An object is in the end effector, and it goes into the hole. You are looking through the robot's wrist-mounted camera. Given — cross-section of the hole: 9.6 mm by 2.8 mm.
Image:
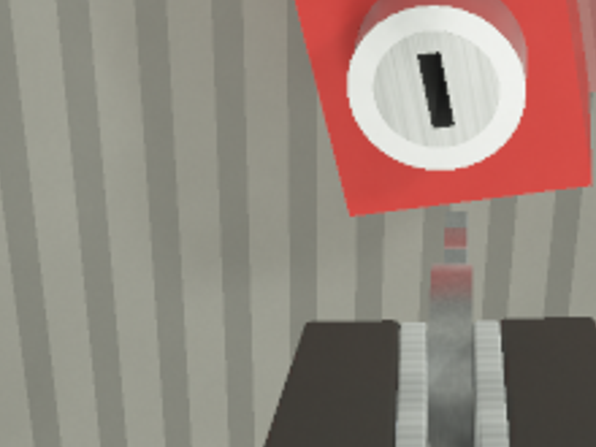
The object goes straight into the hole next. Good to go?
Not yet. Swing the object's tail end 8° farther from the camera, pivoting on its tip. Roll it 9° counterclockwise, as seen from its tail end. Move the object 4.2 mm left and 1.1 mm farther from the camera. Then push it straight in.
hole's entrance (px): (436,90)
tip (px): (457,229)
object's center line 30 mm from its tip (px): (454,375)
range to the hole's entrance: 17.5 cm
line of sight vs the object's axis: 23°
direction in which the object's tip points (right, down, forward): [0.00, -0.48, 0.88]
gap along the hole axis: 32.4 mm
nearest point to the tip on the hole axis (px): (414,233)
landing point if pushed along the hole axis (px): (472,87)
